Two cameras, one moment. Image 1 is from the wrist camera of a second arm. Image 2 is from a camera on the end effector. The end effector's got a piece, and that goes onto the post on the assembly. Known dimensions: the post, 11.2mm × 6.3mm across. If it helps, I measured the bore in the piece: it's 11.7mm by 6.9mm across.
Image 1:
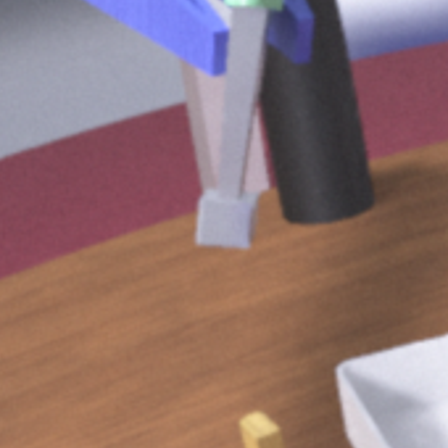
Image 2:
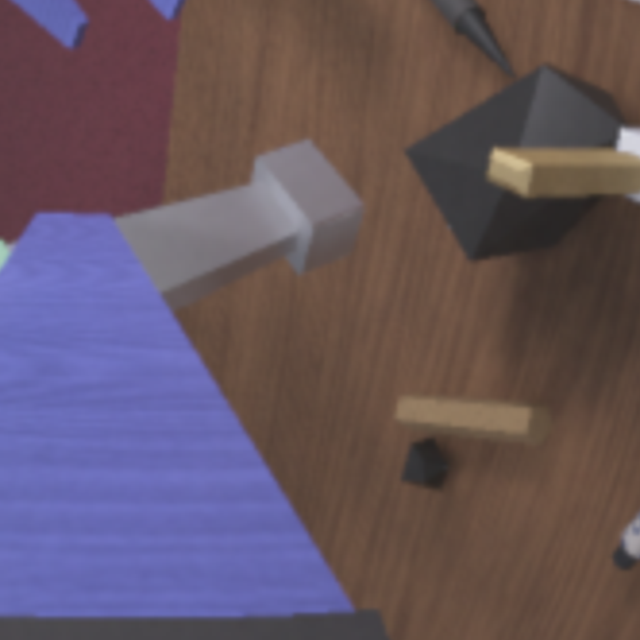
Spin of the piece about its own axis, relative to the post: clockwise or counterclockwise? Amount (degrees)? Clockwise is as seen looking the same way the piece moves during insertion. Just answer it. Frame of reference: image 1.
26 degrees clockwise
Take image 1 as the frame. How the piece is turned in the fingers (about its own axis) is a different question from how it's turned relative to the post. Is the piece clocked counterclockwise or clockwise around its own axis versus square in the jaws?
Clockwise
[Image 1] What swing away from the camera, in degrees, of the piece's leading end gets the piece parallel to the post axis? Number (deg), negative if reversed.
+6
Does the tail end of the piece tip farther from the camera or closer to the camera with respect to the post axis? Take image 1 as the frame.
Farther
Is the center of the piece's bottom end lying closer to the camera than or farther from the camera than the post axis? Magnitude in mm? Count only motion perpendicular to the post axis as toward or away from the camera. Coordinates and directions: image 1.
4.5 mm farther
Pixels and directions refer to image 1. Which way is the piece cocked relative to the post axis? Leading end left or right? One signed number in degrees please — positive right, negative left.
-16
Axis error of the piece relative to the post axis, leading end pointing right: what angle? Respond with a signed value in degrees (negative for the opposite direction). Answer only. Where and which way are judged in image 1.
-16
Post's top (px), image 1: [258, 419]
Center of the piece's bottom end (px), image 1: [226, 239]
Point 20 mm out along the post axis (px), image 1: [241, 345]
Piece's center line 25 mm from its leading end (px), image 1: [237, 130]
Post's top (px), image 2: [504, 172]
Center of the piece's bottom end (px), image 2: [330, 196]
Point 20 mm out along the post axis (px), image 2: [429, 173]
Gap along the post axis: 44.5 mm
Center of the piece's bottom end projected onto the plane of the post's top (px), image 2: [515, 191]
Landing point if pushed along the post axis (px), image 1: [261, 410]
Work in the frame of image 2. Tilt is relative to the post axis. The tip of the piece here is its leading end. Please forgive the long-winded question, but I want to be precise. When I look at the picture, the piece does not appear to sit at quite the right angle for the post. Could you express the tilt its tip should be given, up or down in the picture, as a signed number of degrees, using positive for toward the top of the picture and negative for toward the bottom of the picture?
-16°
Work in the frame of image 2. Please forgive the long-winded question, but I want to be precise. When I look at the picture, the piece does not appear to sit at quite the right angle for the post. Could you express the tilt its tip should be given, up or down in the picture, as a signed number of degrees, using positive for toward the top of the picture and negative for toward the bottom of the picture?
-16°
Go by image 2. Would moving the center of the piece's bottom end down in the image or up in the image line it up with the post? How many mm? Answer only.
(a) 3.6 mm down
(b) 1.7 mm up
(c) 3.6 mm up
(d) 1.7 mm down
c
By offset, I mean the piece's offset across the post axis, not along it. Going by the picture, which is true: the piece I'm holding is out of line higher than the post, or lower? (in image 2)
lower
